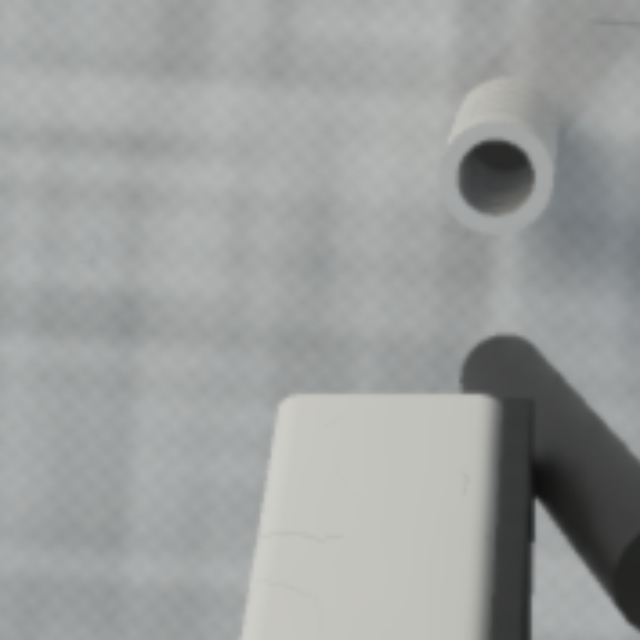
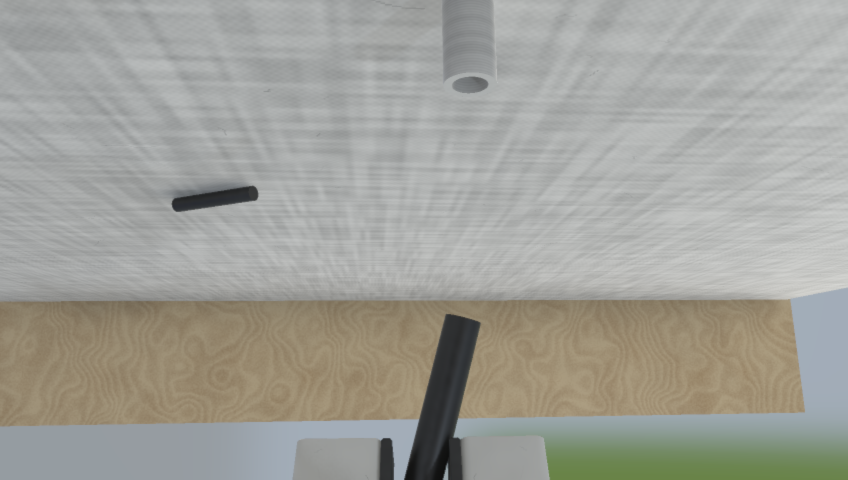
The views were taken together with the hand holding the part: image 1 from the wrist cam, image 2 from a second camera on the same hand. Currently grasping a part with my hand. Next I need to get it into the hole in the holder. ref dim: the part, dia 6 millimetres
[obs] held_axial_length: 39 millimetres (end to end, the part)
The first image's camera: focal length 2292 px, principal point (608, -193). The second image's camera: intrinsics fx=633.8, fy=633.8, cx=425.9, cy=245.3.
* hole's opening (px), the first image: (495, 177)
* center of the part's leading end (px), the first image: (503, 377)
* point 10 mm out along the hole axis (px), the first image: (489, 203)
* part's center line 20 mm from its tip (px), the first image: (576, 467)
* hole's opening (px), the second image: (470, 85)
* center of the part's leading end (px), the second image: (463, 318)
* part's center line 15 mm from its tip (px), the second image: (440, 410)
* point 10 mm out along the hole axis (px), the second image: (471, 136)
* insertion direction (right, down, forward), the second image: [-0.01, -0.98, 0.21]
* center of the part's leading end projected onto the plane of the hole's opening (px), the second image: (457, 73)
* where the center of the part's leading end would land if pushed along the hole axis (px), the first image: (526, 229)
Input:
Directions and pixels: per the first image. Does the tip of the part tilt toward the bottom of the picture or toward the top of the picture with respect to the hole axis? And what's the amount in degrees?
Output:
1.3° down
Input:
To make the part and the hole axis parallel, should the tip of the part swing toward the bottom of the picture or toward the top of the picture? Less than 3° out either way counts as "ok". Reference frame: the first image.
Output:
ok
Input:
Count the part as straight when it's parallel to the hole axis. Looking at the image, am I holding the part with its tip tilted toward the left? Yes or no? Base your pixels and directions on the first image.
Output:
Yes
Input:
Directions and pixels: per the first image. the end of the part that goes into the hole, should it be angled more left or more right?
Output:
right
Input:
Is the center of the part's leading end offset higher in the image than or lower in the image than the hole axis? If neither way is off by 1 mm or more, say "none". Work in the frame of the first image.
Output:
lower
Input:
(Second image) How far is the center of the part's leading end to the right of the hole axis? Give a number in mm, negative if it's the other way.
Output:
-2.2
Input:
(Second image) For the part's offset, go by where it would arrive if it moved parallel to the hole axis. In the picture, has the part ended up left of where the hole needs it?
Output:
Yes
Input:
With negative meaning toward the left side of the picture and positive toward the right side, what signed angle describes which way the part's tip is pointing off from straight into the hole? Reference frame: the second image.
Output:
+15.2°
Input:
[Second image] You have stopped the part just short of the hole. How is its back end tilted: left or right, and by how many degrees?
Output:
Left, 15.2°
